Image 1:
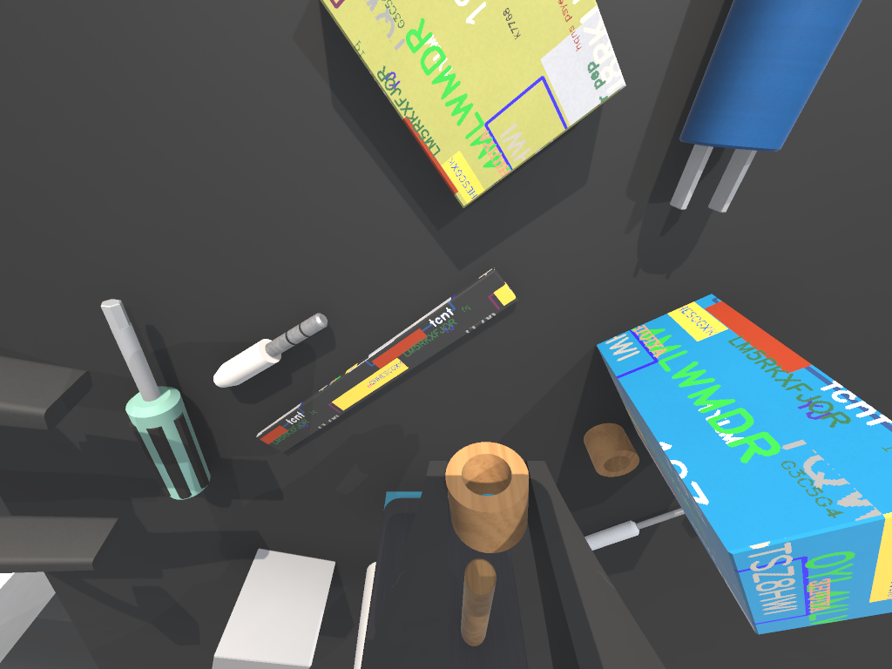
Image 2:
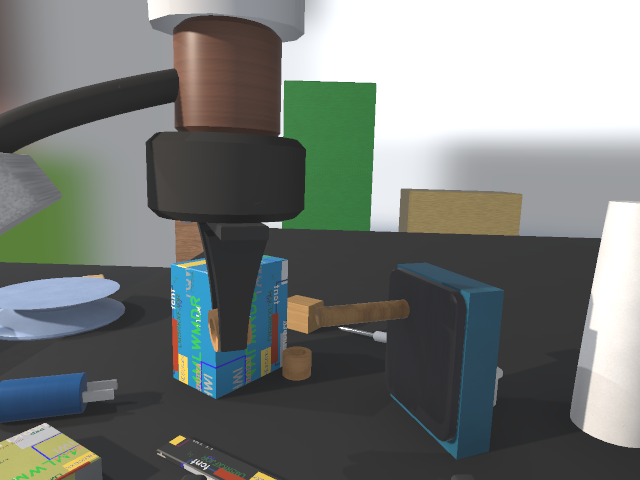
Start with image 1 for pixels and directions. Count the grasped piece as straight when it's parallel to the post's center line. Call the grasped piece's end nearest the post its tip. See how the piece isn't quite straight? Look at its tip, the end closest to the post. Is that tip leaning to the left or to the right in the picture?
Right
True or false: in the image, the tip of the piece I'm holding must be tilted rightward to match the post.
False
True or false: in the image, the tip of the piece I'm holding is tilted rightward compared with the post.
True
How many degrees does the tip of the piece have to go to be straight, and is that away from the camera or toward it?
4°, away from the camera
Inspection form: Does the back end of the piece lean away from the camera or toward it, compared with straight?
The back end leans 4° away from the camera.
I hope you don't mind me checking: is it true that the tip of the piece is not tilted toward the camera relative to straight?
No
